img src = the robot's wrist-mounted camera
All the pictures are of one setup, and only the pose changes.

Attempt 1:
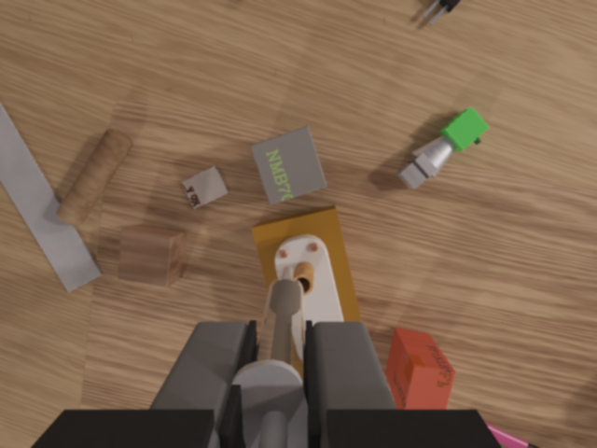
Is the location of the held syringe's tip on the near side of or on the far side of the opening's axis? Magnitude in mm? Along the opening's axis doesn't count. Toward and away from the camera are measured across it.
Near side, 5 mm

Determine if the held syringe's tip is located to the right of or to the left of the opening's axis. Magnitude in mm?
Left, 7 mm
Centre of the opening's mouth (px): [302, 285]
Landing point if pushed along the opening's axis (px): [288, 269]
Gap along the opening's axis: 0 mm

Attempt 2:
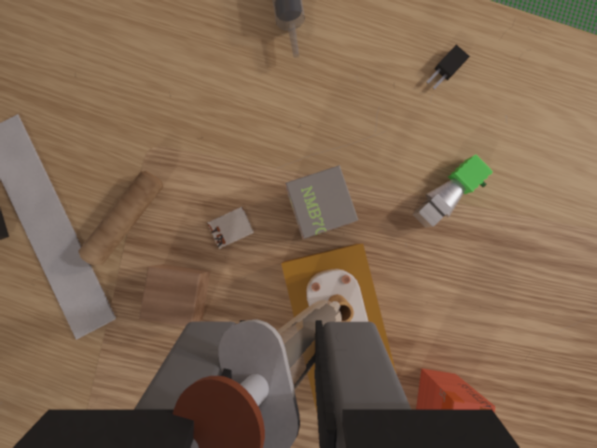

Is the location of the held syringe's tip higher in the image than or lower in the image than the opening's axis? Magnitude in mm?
Higher, 3 mm

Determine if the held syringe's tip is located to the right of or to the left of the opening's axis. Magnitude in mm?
Left, 4 mm
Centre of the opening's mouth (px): [343, 312]
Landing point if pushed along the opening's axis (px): [334, 304]

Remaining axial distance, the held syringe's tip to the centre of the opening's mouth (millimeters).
Hard to tell from nearly end-on: probably 0 to 10 mm. A side view would settle it.

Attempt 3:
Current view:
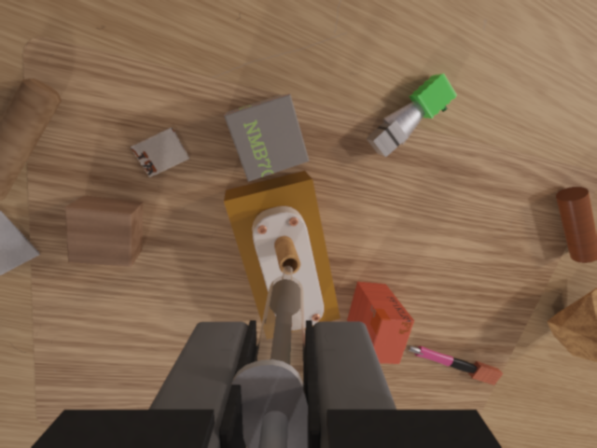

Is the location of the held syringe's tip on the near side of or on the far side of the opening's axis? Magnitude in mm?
Far side, 1 mm

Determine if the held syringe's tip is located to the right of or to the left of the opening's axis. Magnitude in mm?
Left, 1 mm
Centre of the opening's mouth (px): [289, 265]
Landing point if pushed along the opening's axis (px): [287, 267]
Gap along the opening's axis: 2 mm

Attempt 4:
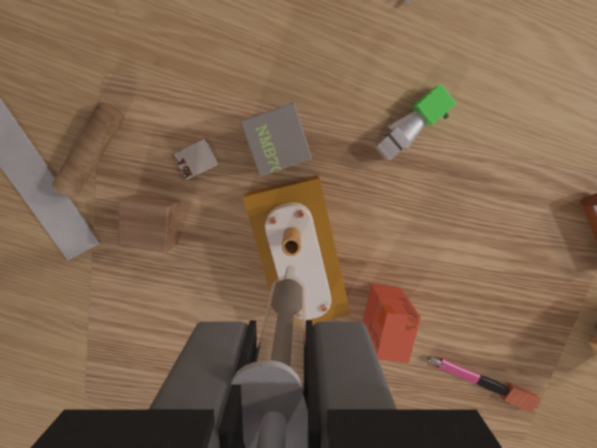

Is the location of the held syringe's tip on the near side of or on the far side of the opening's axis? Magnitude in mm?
Far side, 3 mm

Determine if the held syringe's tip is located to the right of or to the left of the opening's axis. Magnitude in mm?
0 mm
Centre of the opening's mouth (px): [291, 247]
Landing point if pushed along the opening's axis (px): [291, 252]
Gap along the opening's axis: 22 mm

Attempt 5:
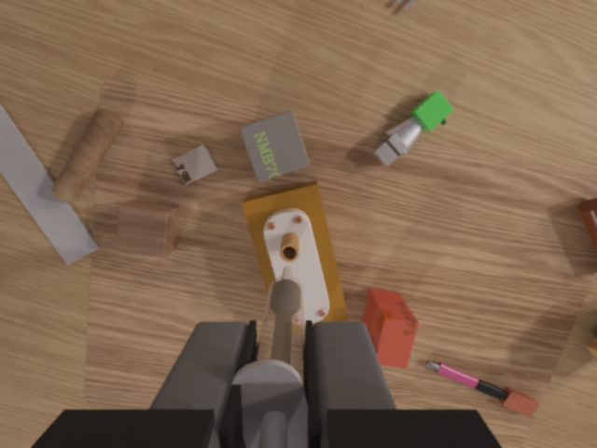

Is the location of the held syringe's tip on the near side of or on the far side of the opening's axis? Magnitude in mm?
0 mm

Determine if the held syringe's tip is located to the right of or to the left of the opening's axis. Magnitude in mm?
0 mm
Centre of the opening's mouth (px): [289, 253]
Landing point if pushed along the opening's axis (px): [289, 253]
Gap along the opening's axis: 22 mm

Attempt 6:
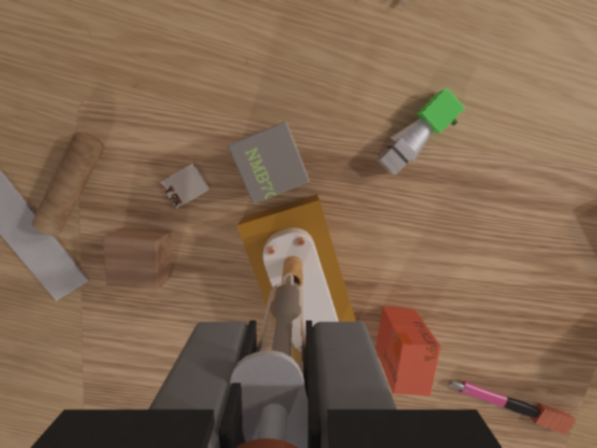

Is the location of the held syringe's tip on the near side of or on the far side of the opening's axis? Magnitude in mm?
Near side, 3 mm

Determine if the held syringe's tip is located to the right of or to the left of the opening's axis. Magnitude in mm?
Left, 2 mm
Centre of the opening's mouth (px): [292, 282]
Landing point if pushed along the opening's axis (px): [289, 275]
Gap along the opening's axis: 3 mm

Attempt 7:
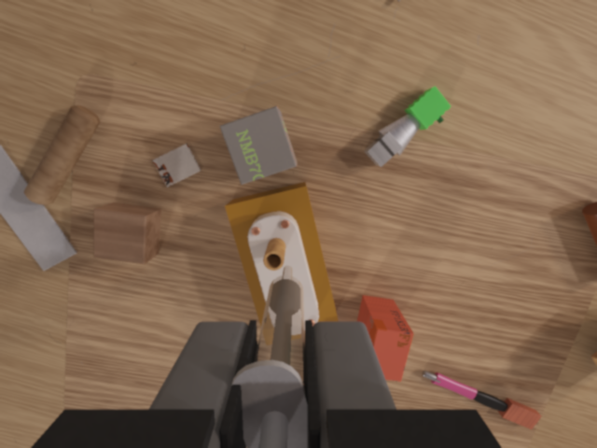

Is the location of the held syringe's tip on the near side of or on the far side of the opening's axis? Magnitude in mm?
Near side, 1 mm

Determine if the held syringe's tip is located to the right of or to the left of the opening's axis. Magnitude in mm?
Right, 7 mm
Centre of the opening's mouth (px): [273, 261]
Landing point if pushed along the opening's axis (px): [288, 261]
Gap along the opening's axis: 11 mm
